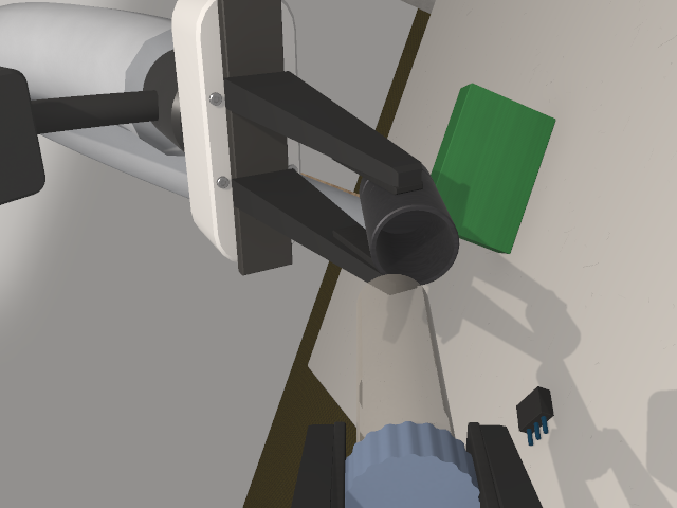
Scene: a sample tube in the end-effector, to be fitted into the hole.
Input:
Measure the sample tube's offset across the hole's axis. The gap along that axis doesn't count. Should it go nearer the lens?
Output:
Yes
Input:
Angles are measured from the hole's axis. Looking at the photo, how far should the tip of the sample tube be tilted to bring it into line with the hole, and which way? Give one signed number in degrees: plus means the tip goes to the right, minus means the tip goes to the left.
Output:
-4°
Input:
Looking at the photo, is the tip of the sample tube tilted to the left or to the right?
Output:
To the right.
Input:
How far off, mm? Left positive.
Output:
9.9 mm
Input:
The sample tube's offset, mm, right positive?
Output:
-9.9 mm
